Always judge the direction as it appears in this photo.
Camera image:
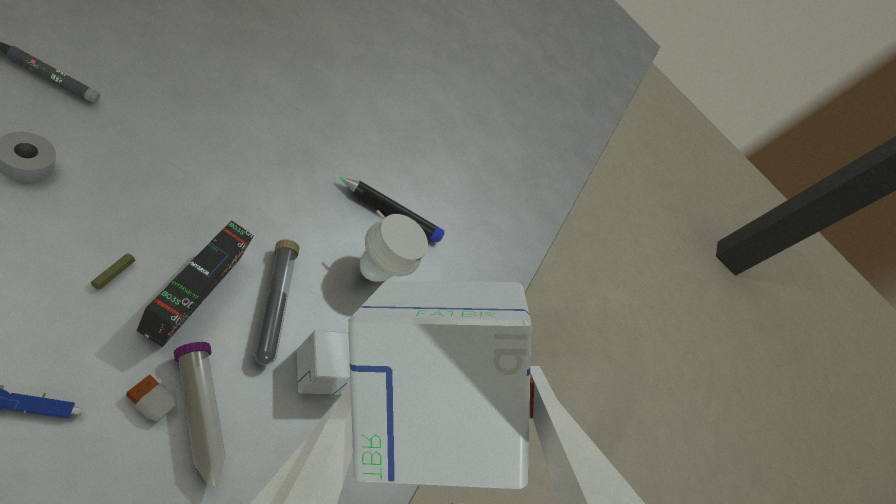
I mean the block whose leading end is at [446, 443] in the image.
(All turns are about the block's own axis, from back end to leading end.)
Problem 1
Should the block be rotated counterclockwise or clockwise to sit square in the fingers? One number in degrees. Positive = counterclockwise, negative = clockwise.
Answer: 5

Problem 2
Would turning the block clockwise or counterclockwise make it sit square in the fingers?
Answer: counterclockwise
